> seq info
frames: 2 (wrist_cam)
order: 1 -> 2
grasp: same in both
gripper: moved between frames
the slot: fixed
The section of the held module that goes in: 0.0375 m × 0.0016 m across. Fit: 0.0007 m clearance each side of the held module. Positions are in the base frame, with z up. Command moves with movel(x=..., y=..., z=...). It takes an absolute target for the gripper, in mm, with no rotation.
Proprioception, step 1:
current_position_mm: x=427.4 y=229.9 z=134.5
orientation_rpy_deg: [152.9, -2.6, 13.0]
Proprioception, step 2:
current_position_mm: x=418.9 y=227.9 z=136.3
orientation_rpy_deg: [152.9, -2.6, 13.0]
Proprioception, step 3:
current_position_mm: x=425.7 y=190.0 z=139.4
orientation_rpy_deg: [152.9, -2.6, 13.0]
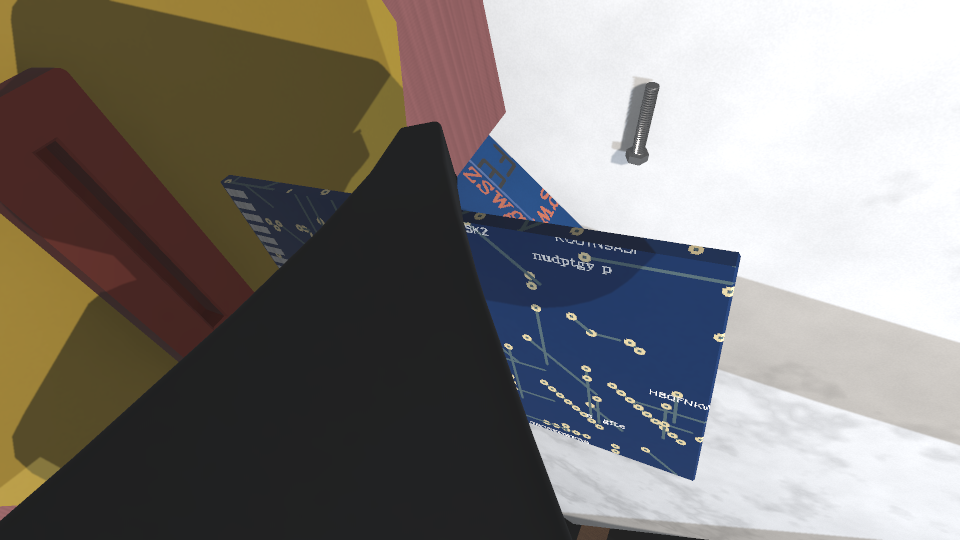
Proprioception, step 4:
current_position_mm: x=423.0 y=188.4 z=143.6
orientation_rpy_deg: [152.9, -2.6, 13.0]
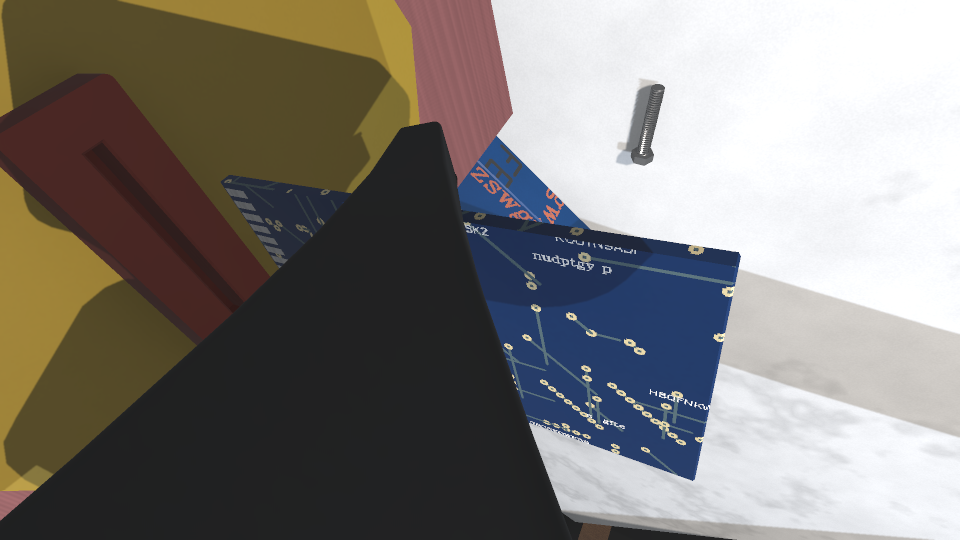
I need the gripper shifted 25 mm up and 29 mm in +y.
movel(x=423.0, y=217.4, z=168.6)
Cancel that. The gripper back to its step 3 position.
movel(x=425.7, y=190.0, z=139.4)
